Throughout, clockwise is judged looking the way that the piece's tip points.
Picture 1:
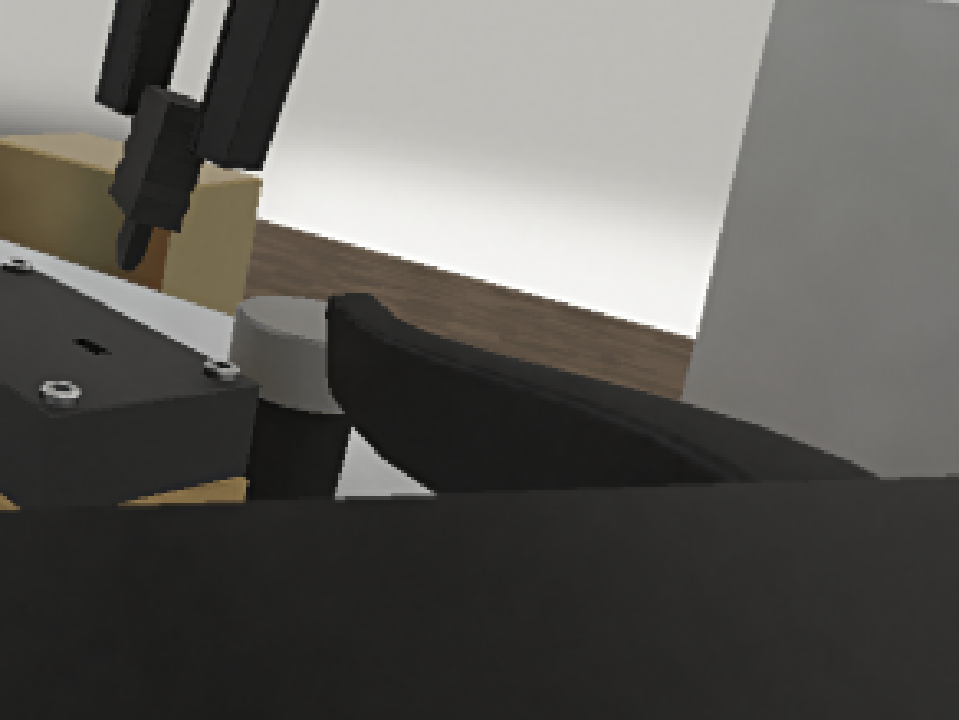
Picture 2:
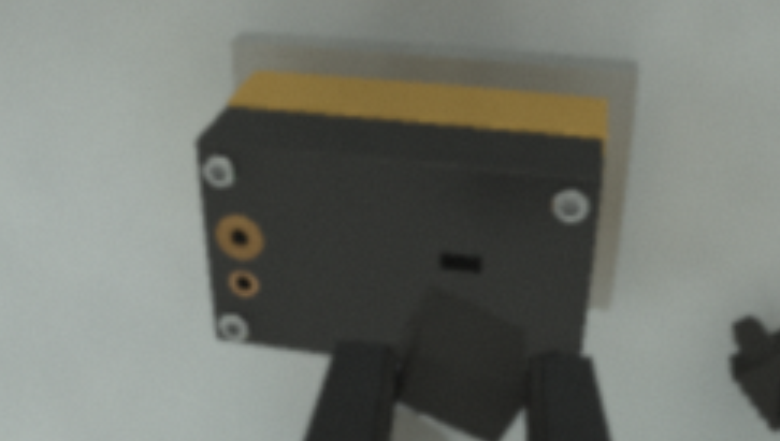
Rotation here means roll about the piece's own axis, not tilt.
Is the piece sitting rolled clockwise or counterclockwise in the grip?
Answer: Clockwise
